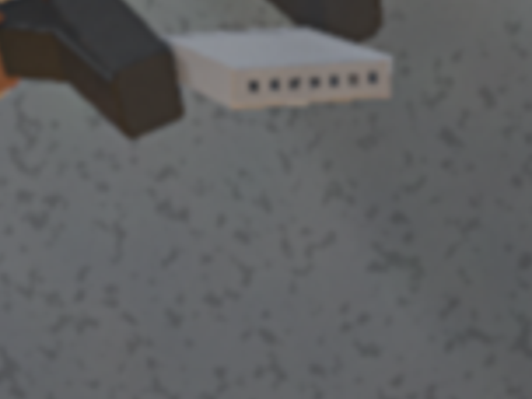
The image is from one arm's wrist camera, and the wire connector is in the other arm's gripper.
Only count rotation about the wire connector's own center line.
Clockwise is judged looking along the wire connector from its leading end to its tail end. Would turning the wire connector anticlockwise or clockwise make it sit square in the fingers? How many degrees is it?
Anticlockwise, 18 deg
